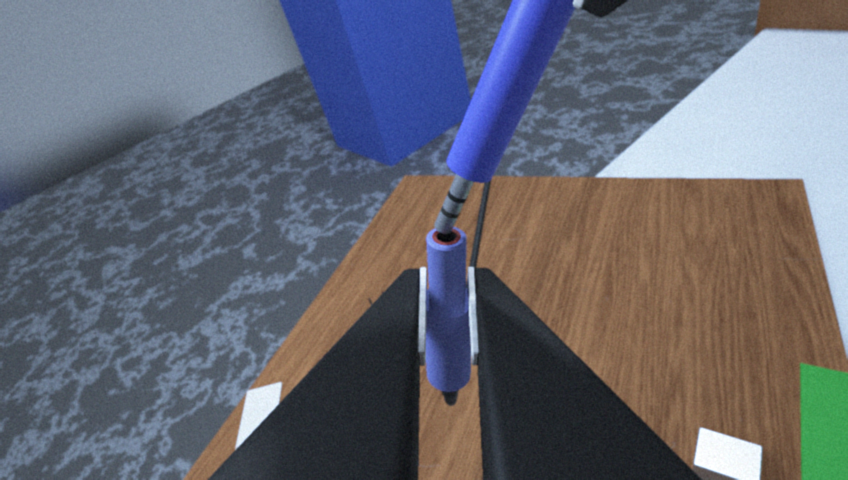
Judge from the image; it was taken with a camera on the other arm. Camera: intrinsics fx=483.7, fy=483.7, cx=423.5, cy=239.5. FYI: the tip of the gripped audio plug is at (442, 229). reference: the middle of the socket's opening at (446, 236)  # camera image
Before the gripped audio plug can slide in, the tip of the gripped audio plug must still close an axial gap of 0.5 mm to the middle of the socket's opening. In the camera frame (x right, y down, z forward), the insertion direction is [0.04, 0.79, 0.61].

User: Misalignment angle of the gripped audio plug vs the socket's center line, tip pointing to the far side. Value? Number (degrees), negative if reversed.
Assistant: 0
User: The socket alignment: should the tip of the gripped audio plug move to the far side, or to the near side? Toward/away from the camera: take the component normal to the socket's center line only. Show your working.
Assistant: Tip at (442, 229), socket at (446, 236)
Gap along the axis ≈ 0.5 mm
Pushed straight in, it lands at (442, 232)
Its miss has a component of 4.6 px to the far side
Scale that way ≈ 3.21 px/mm
Offset = 4.6 / 3.21 = 1.4 mm
Answer: Near side
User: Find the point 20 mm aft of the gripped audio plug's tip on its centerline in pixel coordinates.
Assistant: (483, 138)
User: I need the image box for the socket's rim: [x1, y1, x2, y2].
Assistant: [436, 230, 456, 242]
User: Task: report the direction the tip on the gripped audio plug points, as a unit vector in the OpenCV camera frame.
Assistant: [-0.32, 0.74, 0.59]
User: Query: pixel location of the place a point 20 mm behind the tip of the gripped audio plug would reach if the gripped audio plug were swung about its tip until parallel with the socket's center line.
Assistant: (439, 132)
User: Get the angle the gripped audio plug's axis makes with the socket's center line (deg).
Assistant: 21°
